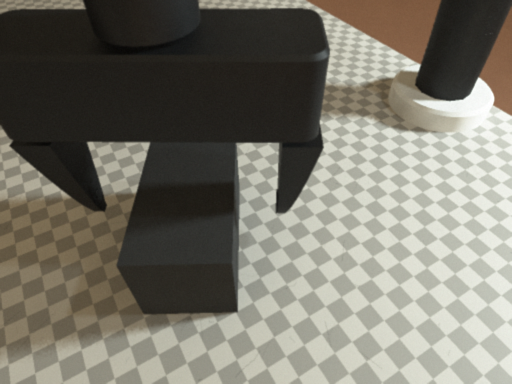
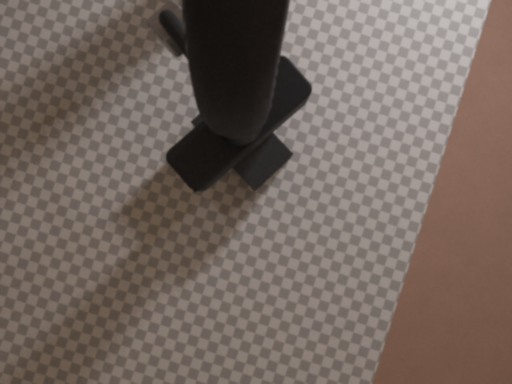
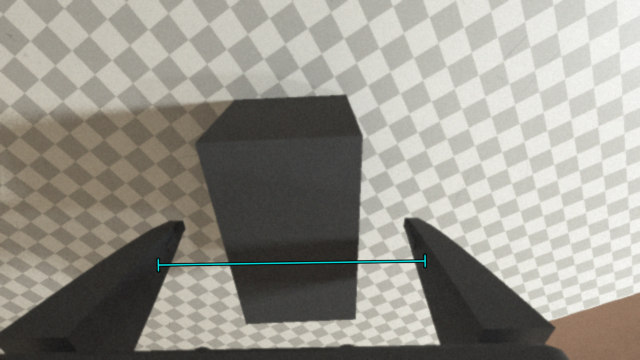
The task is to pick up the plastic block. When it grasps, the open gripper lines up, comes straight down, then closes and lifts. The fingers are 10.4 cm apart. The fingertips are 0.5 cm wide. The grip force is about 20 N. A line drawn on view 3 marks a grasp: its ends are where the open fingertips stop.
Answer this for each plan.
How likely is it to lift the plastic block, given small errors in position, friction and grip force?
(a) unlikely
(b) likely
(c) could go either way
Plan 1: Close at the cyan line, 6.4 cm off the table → a
